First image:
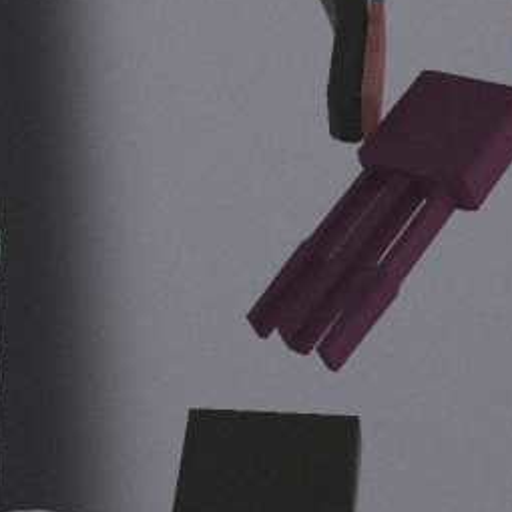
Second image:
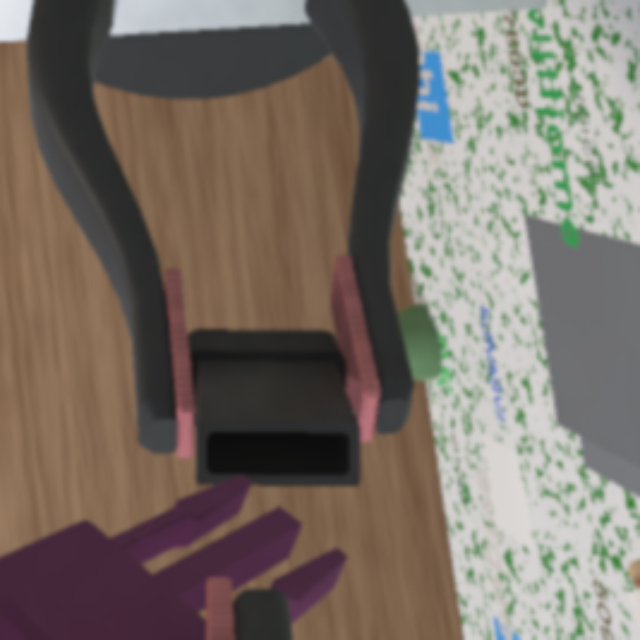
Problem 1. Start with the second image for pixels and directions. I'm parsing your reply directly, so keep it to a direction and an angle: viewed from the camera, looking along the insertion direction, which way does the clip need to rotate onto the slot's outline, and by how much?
counterclockwise 24°
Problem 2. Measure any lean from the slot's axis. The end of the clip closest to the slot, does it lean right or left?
It leans right.
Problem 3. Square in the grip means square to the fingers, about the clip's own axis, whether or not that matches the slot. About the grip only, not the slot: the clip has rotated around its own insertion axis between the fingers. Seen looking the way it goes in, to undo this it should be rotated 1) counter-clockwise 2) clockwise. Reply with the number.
1
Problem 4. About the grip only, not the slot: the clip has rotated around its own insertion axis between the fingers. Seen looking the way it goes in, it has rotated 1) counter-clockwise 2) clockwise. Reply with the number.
2
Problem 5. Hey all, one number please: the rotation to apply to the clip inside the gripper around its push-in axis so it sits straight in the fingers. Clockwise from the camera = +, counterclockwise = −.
-25°
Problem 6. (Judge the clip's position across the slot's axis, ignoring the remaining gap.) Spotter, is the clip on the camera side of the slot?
No
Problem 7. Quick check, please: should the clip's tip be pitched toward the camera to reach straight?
Yes
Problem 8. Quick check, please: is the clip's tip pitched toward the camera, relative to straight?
No
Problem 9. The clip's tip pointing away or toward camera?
away
